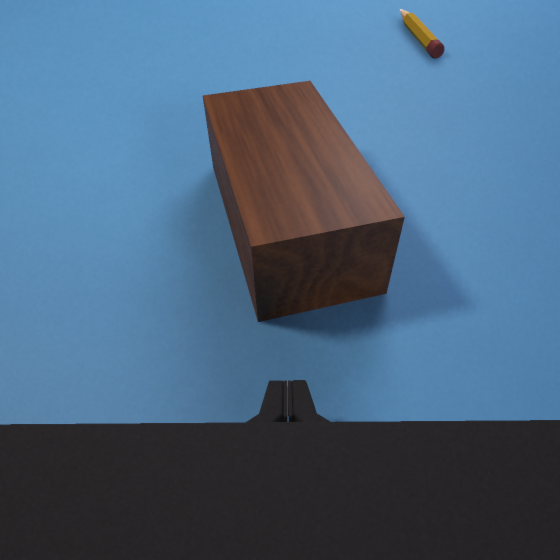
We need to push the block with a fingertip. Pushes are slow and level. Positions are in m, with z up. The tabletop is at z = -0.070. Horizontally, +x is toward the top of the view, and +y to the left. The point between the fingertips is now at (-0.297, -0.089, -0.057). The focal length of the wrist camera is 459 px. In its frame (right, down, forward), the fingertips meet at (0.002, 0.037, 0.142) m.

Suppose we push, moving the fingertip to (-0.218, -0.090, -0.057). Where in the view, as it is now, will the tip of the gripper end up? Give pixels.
(289, 230)

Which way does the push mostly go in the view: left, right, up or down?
up

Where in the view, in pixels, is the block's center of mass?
(287, 186)

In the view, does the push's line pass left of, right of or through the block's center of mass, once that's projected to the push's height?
Through it

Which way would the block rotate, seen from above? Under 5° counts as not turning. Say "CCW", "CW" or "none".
none
